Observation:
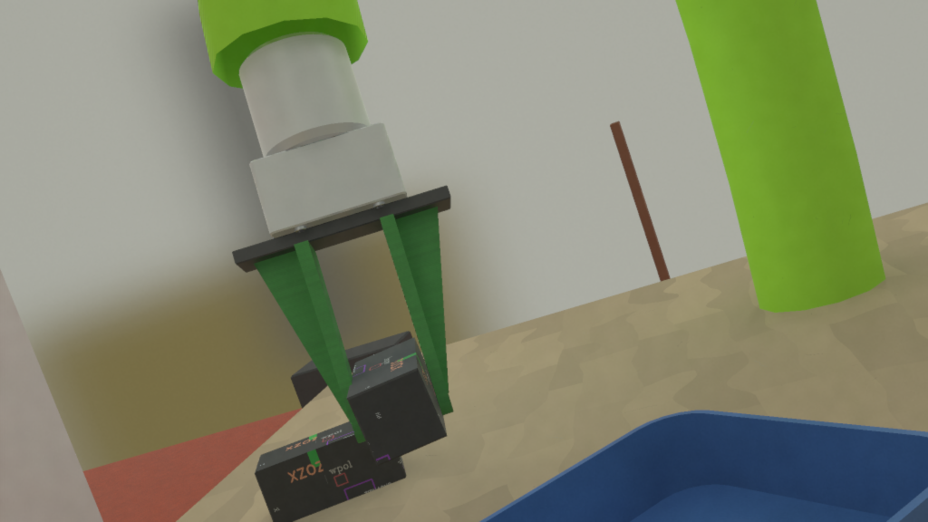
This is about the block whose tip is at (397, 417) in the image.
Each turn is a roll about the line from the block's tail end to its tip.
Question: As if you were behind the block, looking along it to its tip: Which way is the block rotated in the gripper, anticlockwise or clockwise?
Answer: clockwise
